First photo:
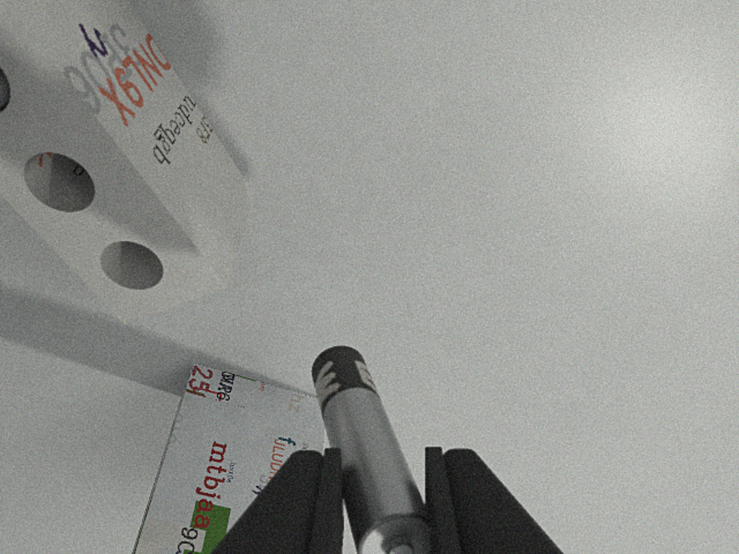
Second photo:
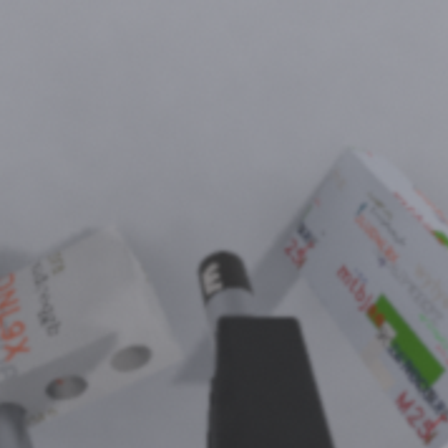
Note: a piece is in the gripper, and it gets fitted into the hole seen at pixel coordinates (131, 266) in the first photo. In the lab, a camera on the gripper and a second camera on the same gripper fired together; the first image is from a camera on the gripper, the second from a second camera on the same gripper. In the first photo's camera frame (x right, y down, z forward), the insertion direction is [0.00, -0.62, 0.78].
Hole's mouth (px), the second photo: (131, 358)

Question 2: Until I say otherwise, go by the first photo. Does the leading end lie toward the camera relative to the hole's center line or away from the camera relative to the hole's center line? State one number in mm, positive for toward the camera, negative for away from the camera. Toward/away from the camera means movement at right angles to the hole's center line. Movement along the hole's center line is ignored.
-5.0

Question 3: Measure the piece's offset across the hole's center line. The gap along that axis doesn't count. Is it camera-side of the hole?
No.

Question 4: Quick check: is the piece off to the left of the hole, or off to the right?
It's off to the right.

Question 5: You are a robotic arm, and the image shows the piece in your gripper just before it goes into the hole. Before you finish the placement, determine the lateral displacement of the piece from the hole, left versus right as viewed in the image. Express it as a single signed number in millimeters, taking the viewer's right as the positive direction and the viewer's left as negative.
+41.9 mm

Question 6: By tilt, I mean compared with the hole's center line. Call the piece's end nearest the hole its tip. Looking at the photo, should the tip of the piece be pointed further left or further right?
It should be pointed further right.
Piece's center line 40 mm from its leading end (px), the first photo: (390, 523)
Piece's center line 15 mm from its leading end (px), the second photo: (231, 309)
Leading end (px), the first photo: (338, 368)
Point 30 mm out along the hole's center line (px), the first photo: (69, 390)

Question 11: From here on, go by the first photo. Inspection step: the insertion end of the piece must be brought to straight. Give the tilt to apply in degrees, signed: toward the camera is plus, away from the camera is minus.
19°

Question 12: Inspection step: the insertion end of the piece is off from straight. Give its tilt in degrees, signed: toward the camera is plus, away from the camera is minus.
-19°
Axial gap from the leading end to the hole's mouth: 9.2 mm
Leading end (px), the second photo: (221, 269)
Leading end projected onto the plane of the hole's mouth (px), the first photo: (340, 335)
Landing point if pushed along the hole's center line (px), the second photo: (206, 242)

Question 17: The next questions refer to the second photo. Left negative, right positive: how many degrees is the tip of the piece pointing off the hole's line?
11°
